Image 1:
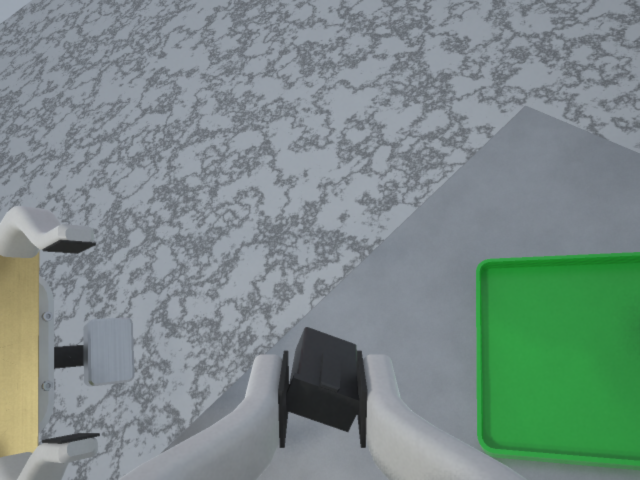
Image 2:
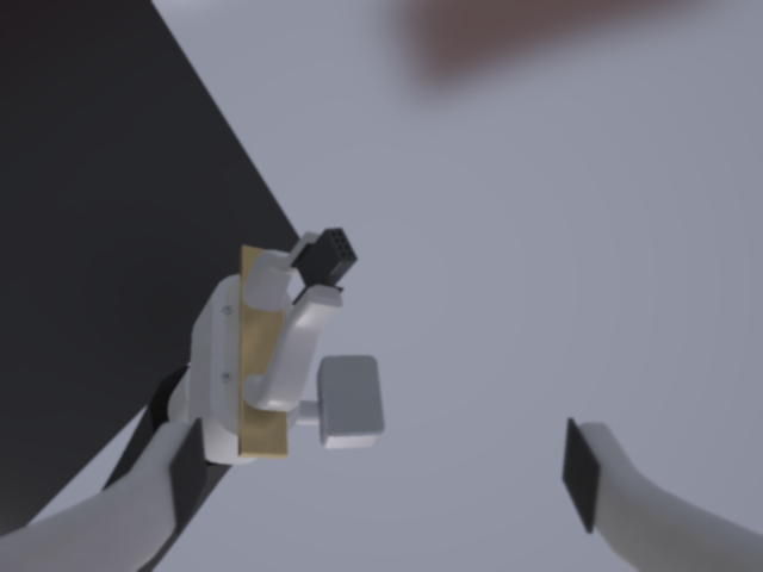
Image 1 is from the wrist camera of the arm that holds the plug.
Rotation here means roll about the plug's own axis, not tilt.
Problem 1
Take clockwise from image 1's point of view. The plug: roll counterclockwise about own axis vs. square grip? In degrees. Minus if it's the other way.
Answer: -21
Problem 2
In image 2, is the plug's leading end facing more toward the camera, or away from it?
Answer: Toward
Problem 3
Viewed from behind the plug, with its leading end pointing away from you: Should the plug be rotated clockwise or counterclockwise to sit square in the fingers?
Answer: Counterclockwise
